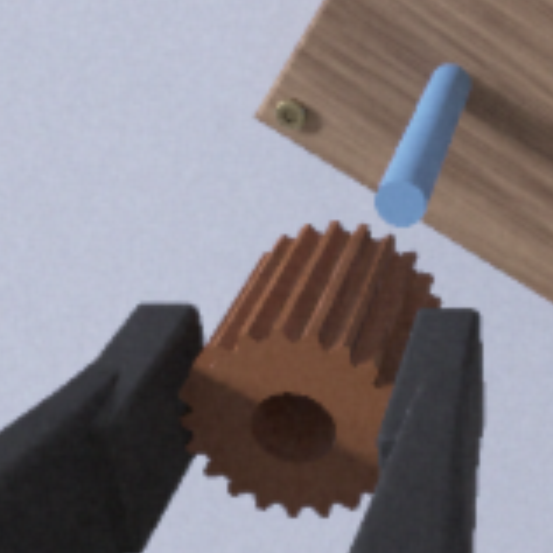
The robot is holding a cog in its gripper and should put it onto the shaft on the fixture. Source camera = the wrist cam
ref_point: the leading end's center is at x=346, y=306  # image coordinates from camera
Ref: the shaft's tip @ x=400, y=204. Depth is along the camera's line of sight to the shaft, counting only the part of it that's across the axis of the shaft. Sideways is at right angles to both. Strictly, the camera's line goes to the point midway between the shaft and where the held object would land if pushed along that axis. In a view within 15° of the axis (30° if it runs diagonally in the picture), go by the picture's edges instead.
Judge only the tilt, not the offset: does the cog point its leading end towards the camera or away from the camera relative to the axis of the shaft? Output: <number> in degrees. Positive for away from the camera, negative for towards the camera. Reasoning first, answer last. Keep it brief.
If it were straight, the cog would be seen about 33° from end-on
It's seen about 33° from end-on
Its back end leans 33 - 33 = 0°
Final answer: 0
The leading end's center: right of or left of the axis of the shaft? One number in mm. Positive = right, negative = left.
-1.0
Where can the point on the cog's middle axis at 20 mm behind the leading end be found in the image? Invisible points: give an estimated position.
x=301, y=409
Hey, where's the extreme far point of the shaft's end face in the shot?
x=391, y=225
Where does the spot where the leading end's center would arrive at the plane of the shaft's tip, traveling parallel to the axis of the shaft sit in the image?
x=390, y=206
